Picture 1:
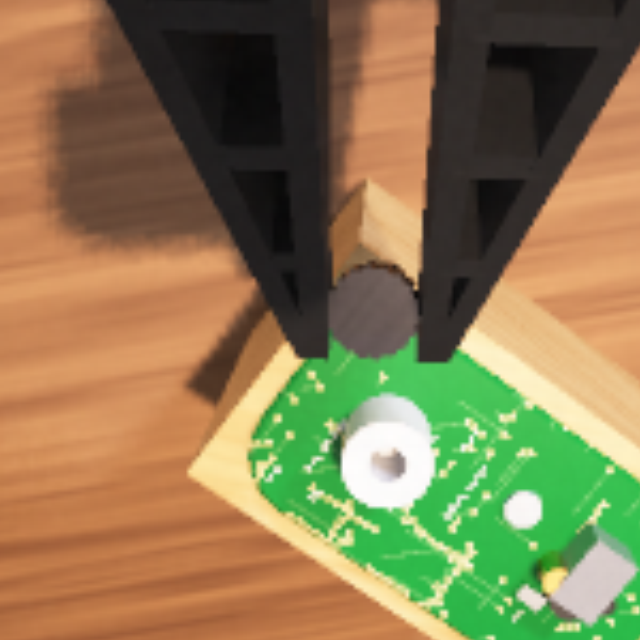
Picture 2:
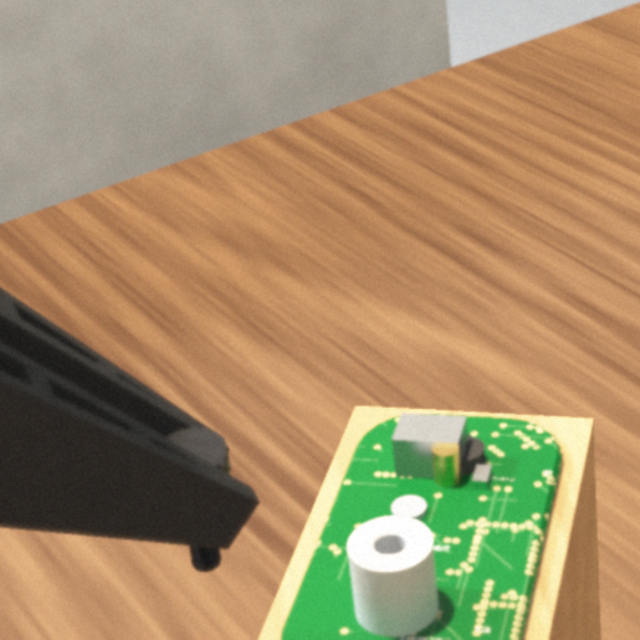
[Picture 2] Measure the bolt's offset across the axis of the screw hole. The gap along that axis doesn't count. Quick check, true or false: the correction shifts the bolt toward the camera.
False
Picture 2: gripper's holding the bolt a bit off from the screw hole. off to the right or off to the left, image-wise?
to the left
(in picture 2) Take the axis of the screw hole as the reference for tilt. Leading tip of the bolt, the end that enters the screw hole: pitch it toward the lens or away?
Toward the lens
